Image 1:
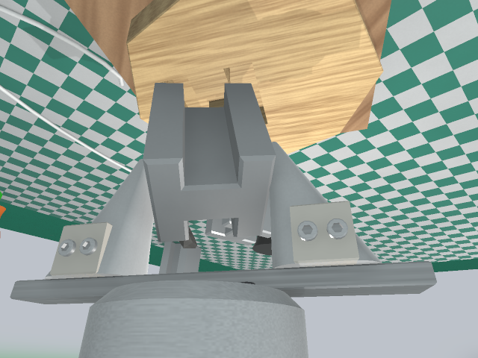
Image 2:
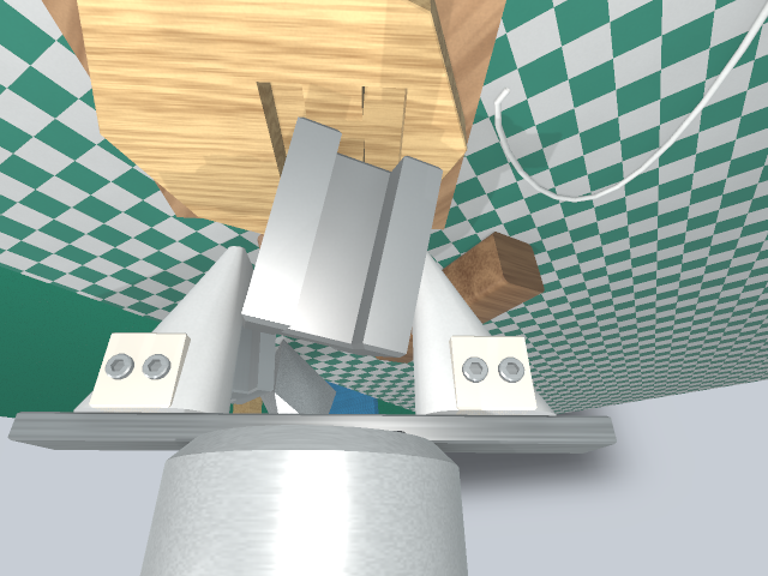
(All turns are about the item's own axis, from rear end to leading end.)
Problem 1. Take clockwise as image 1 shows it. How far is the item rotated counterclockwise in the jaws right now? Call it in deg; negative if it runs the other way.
-16
